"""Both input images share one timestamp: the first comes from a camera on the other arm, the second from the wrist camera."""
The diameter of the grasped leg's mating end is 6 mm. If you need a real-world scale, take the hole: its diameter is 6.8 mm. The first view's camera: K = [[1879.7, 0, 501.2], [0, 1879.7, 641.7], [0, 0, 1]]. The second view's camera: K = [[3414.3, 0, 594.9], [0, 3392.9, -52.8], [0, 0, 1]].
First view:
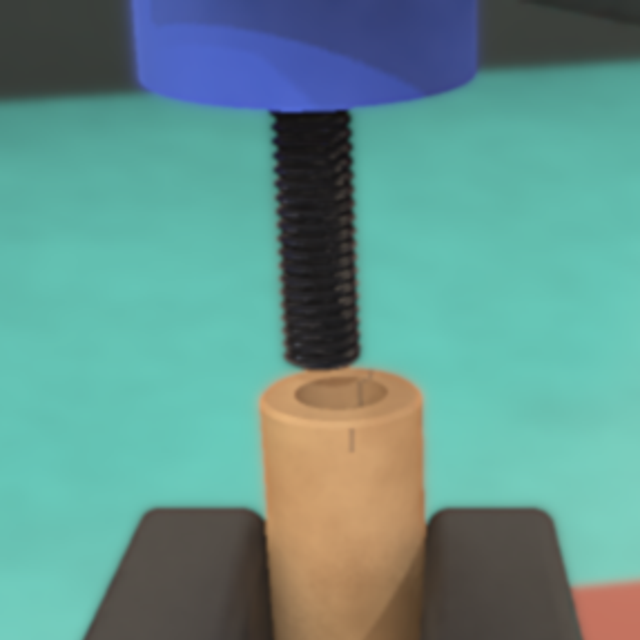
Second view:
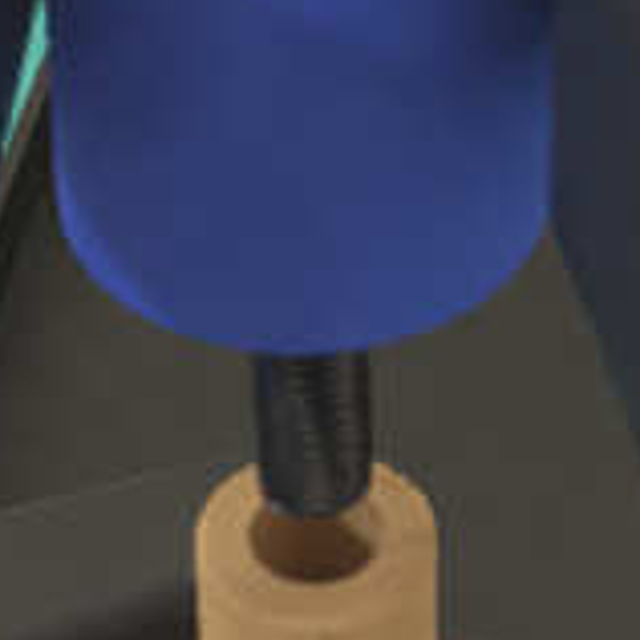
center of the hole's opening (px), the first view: (340, 393)
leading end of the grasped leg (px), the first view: (322, 358)
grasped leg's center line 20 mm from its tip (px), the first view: (309, 74)
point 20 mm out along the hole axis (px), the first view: (328, 114)
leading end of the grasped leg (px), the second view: (314, 479)
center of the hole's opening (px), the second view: (316, 533)
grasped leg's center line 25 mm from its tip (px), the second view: (304, 99)
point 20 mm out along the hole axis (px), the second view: (308, 240)
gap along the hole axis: 2.5 mm
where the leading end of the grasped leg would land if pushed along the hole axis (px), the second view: (315, 514)
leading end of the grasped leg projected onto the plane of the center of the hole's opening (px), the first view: (324, 391)
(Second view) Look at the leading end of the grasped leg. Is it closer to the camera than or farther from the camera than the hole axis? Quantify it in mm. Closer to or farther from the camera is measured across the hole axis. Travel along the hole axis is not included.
farther, 1.3 mm
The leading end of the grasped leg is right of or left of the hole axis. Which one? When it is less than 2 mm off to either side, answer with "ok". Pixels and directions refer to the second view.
ok
